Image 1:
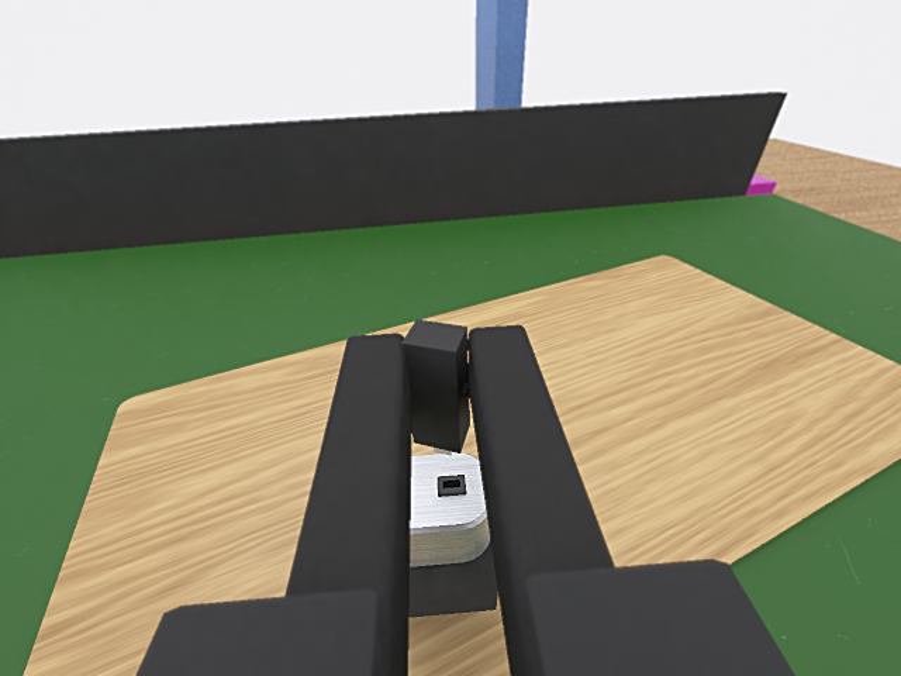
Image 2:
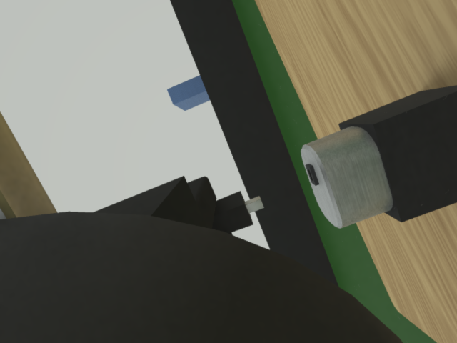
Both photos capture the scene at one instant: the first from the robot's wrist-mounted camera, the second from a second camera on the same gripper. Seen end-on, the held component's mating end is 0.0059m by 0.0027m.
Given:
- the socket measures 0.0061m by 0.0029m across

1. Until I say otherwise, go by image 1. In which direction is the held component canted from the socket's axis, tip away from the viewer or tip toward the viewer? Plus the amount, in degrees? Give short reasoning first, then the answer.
Tip at (443, 450)
30 mm back along its center line: (438, 375)
If it were straight, that would be at (438, 375)
The difference has a component of 0.0 px away from the viewer
At about 2.72 px/mm, that's 0.0 / 2.72 = 0.0 mm
Its rear end leans asin(0.0 / 30) = 0° that way
Final answer: 0°
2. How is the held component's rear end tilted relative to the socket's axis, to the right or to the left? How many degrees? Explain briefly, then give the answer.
Tip at (443, 450)
30 mm back along its center line: (438, 375)
If it were straight, that would be at (438, 375)
The difference has a component of 0.0 px to the left
At about 4.02 px/mm, that's 0.0 / 4.02 = 0.0 mm
Its rear end leans asin(0.0 / 30) = 0° that way
Final answer: 0°
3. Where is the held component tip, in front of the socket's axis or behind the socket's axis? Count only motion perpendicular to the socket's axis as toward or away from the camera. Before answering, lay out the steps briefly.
Image 1: tip at (443, 450), socket at (451, 483)
Image 2: tip at (261, 201), socket at (310, 175)
Let g be the gap along the axis, d the offset away from image 1's camera, and s the offset to the right in image 1
s ≈ -1.7 mm
In image 1 it looks 9.5 mm out along the axis: 0.54 g + 0.84 d + 0.01 s = 9.5
In image 2 it looks 25.1 mm out along the axis: 0.98 g + 0.2 d - 0.07 s = 25.1
Solving: g = 26.7 mm, d = -5.8 mm
Final answer: in front
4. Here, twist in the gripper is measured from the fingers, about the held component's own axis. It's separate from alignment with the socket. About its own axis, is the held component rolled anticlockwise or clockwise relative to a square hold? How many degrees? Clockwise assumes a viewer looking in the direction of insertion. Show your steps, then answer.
Across its tip, its midline runs from (434, 448) to (453, 452)
Square in the fingers, that would run from (433, 450) to (453, 449)
So it's rolled about 21° clockwise
Final answer: clockwise, 21°
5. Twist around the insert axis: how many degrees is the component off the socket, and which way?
21°, clockwise
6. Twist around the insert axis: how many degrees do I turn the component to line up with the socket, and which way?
21°, counterclockwise
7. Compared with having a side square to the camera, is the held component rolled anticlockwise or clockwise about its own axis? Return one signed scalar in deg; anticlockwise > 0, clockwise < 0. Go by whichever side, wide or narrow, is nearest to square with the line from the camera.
-21
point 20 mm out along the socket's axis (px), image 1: (449, 448)
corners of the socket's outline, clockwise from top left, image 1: (442, 480), (459, 479), (460, 487), (442, 488)
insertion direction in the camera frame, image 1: [0.04, 0.80, 0.60]
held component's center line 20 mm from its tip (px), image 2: (222, 216)
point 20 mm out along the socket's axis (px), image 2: (271, 190)
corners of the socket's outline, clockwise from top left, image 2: (307, 168), (309, 170), (313, 181), (311, 180)
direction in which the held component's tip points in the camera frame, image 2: [0.93, -0.37, -0.07]
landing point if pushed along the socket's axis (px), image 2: (315, 181)
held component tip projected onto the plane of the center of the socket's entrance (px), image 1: (447, 499)
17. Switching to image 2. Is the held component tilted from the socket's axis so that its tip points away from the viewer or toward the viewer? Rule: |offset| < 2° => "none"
none
